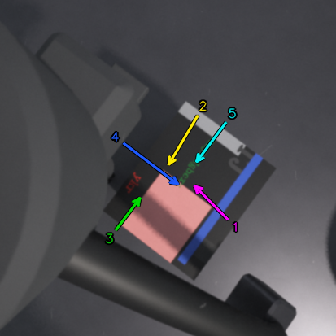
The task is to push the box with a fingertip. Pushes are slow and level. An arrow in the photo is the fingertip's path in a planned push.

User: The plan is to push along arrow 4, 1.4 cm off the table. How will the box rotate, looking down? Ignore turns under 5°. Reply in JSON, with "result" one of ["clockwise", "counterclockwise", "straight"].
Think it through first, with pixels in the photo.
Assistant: The push goes from [124, 143] to [177, 183].
In the photo, it goes mostly right.
The center of mass is at [183, 187].
The push's line passes through the center of mass.
Pushing right, through the center of mass, slides it with almost no turn.
Answer: {"result": "straight"}
